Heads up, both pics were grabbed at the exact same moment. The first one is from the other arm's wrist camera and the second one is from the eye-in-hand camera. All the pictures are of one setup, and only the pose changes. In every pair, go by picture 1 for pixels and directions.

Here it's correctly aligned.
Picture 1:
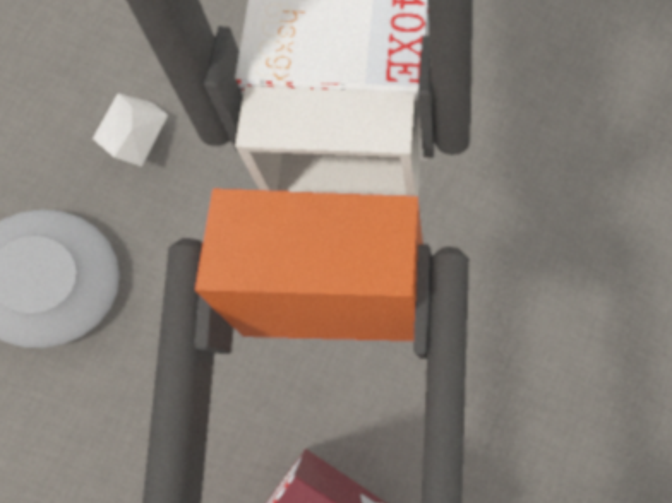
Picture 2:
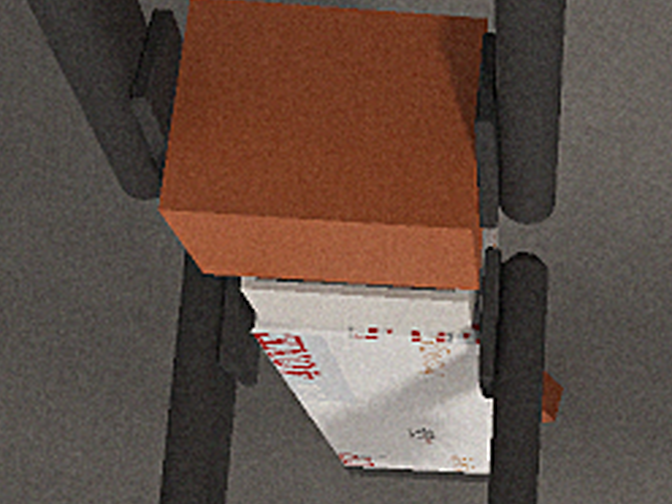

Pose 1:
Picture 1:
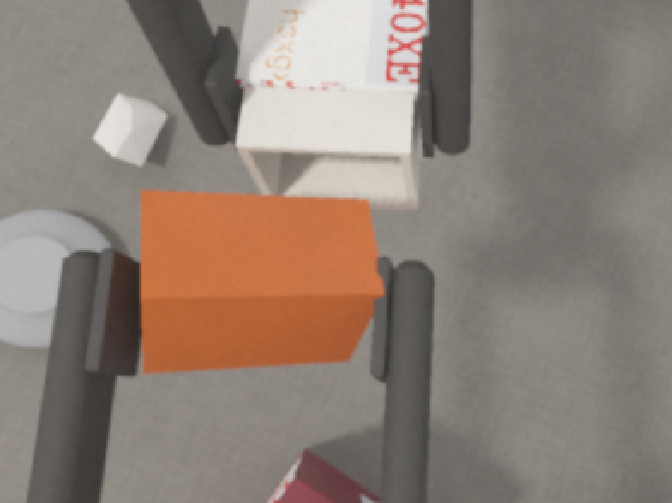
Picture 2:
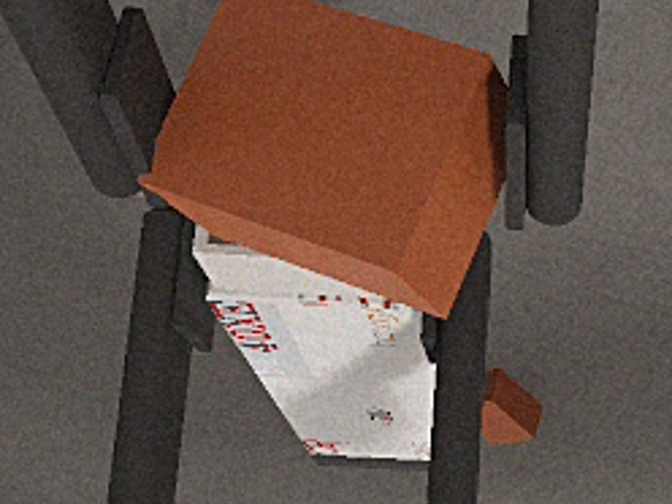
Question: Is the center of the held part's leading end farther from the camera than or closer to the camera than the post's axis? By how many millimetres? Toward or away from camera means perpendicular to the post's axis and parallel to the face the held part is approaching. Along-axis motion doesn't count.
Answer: 4.8 mm closer
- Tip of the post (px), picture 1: (334, 181)
